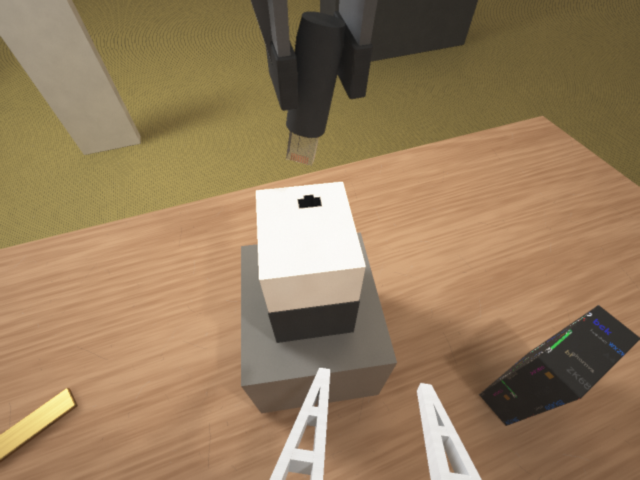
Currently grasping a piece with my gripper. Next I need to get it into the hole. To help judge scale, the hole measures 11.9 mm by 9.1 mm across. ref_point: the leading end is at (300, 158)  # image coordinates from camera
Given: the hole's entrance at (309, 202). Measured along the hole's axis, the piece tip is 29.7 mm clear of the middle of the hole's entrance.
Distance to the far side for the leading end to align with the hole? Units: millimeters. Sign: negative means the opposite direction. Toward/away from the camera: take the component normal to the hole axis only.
1.5
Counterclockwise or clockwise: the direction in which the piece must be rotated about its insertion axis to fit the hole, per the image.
counterclockwise
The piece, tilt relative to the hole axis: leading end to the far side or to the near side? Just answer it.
Near side
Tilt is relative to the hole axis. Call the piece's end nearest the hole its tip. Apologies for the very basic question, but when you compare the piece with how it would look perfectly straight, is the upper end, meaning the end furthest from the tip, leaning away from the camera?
Yes
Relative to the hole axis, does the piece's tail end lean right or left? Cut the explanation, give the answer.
Right
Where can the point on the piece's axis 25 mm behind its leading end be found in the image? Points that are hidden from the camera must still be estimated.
(309, 104)
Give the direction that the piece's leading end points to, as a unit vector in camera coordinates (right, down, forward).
[-0.18, 0.65, 0.74]
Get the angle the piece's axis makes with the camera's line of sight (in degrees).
55
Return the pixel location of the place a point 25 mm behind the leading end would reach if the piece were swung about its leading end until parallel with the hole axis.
(297, 106)
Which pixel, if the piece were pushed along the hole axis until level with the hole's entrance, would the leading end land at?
(303, 205)
